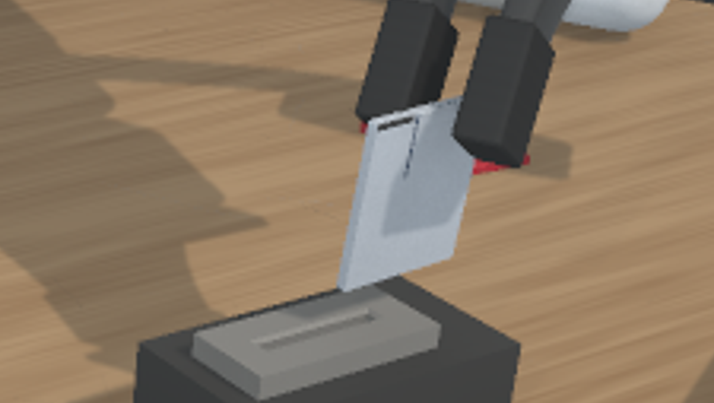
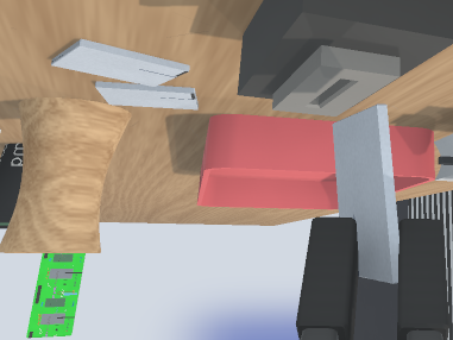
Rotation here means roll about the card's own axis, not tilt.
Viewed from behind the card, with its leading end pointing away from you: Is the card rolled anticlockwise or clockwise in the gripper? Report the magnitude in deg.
Clockwise, 27 degrees
